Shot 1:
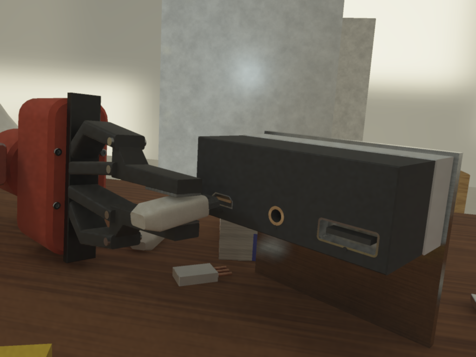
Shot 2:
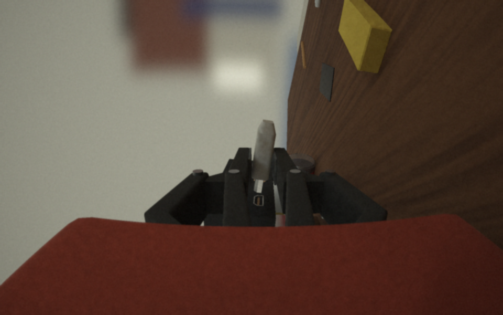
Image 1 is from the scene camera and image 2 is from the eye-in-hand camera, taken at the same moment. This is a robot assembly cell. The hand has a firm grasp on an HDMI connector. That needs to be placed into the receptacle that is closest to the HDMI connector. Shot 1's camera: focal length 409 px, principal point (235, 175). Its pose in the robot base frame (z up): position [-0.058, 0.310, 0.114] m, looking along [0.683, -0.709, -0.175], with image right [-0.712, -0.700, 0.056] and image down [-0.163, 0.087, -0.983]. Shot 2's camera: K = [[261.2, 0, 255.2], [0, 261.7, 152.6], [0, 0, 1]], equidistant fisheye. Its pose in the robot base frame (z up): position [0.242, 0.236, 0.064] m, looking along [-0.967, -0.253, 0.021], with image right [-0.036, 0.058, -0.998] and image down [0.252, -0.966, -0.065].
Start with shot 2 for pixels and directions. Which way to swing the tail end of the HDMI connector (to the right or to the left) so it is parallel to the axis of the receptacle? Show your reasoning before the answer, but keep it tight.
Tip at (257, 188)
30 mm back along its center line: (264, 141)
If it were straight, that would be at (260, 141)
The difference has a component of 4.6 px to the right
At about 1.68 px/mm, that's 4.6 / 1.68 = 2.7 mm
Its tail end leans asin(2.7 / 30) = 5° that way, so its tip points to the left
=> left
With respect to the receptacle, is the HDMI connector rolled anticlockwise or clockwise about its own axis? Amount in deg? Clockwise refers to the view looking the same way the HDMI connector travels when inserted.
anticlockwise, 2 deg
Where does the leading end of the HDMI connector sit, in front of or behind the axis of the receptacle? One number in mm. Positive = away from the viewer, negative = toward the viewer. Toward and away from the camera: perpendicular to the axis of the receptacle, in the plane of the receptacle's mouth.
0.0
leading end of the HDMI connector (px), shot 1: (210, 199)
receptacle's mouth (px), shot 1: (222, 199)
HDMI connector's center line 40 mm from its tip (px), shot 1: (142, 219)
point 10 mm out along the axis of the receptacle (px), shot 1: (207, 202)
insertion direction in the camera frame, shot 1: [0.70, -0.09, 0.71]
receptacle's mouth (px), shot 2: (258, 200)
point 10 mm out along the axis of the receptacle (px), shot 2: (259, 185)
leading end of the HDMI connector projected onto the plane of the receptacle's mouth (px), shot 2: (256, 200)
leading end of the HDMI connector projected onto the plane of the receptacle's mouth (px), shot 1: (222, 197)
